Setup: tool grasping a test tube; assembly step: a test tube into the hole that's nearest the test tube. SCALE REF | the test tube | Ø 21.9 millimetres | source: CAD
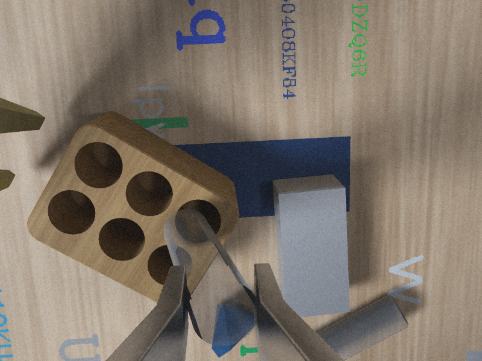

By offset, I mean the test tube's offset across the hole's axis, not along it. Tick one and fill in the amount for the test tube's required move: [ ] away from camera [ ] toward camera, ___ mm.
Toward camera, 4 mm

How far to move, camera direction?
4 mm toward the camera.

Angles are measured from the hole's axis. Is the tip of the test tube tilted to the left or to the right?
The tip is tilted to the left.

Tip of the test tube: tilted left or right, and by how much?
Left by 10°

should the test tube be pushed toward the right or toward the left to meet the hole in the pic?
toward the right

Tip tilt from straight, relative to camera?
4° away from the camera.
